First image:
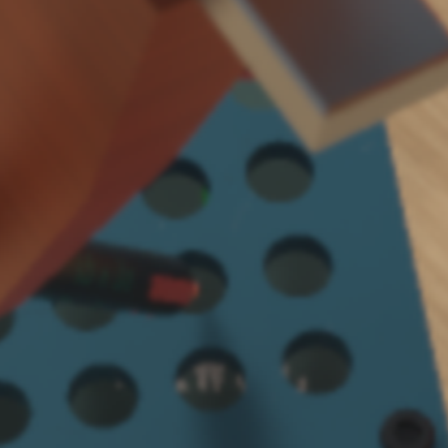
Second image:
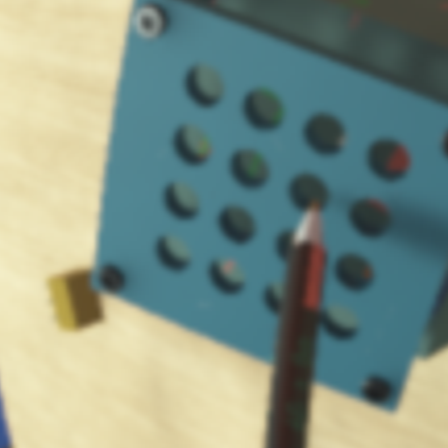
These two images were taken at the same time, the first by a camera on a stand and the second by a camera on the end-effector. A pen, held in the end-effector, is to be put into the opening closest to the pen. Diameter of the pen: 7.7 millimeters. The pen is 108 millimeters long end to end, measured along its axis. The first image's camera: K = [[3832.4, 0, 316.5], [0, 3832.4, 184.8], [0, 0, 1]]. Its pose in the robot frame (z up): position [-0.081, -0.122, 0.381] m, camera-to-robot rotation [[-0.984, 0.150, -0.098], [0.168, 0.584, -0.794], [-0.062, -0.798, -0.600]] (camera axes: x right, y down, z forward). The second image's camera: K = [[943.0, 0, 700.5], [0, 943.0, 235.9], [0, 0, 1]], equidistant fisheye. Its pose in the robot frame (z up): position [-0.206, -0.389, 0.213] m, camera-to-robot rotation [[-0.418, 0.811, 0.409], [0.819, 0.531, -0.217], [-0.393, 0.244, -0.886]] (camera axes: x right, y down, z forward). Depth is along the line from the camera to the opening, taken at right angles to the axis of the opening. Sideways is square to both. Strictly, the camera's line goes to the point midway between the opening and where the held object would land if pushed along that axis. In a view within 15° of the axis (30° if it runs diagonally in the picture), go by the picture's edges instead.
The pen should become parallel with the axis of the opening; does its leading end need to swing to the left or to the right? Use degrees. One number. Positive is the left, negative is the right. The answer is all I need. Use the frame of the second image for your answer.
-23.3
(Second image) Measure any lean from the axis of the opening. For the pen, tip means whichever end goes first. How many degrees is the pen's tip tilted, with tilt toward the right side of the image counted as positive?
-23.3°
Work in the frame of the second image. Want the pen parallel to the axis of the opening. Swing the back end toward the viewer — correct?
Yes
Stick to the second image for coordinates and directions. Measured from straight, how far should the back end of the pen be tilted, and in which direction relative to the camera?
17.5°, toward the camera
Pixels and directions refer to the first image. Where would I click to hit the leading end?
[197, 291]
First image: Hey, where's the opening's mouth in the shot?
[192, 282]
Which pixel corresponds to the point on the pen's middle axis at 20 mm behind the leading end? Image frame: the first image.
[138, 281]
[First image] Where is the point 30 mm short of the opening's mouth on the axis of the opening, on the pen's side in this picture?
[190, 173]
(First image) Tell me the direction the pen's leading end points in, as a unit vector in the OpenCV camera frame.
[0.32, 0.09, 0.94]
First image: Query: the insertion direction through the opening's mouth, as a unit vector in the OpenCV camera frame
[-0.02, 0.45, 0.90]
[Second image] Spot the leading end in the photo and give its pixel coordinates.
[316, 201]
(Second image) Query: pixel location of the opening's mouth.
[308, 193]
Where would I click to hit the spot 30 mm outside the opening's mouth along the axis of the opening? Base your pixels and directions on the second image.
[249, 269]
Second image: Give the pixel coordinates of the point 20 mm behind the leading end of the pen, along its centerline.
[302, 291]
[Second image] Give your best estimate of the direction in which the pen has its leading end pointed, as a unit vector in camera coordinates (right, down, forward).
[-0.11, -0.82, 0.56]
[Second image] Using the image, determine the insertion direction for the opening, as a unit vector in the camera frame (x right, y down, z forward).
[-0.02, -0.46, 0.89]
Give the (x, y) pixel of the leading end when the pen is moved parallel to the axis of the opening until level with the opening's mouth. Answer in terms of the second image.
[319, 196]
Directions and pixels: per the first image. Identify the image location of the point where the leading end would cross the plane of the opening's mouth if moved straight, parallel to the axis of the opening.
[198, 298]
